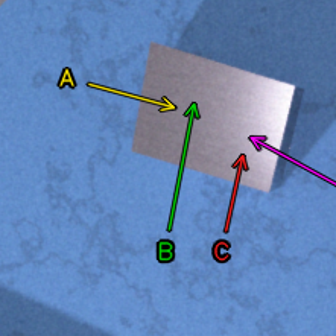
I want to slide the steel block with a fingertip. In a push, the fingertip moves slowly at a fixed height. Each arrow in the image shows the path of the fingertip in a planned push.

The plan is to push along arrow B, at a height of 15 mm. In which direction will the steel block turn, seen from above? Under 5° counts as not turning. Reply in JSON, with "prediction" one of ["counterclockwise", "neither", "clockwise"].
{"prediction": "clockwise"}
